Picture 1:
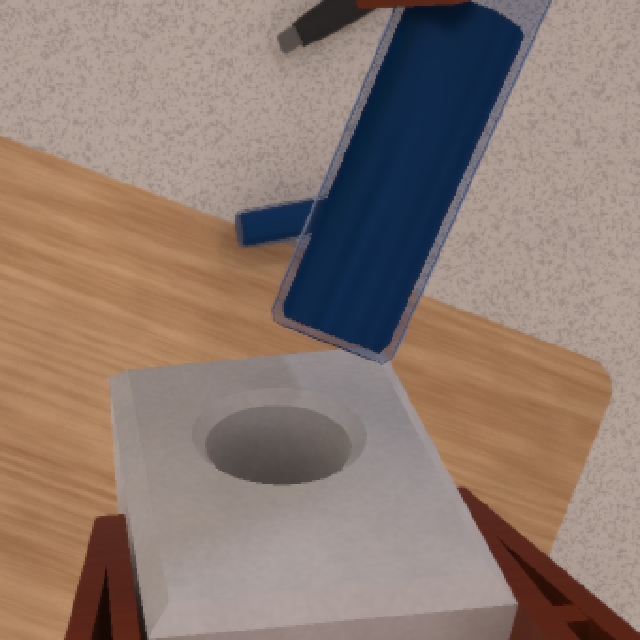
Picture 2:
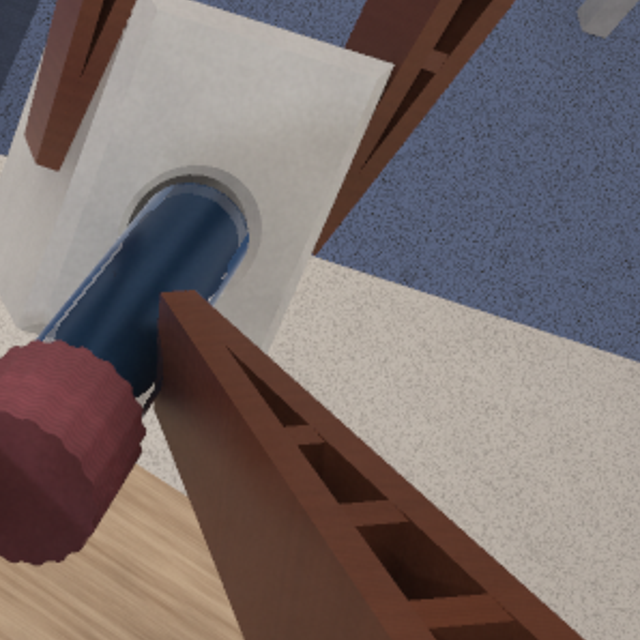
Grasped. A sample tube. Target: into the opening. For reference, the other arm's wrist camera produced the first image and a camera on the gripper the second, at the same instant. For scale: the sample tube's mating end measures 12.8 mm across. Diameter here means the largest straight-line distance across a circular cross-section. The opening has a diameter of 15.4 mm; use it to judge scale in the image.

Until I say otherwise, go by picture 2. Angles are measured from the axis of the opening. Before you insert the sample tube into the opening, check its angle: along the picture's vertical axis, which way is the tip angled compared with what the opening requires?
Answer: Up
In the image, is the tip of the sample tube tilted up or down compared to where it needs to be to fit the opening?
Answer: up
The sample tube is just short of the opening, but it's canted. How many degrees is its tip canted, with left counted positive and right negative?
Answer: -30.7°
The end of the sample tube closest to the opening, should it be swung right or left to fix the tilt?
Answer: It should be swung left.
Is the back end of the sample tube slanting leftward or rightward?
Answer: It slants leftward.
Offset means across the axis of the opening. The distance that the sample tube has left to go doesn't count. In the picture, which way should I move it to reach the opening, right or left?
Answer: right
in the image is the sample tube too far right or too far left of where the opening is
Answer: too far left
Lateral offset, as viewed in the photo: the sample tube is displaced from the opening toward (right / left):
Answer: Left
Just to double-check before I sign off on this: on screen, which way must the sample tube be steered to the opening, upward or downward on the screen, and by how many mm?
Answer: Downward, 3.5 mm
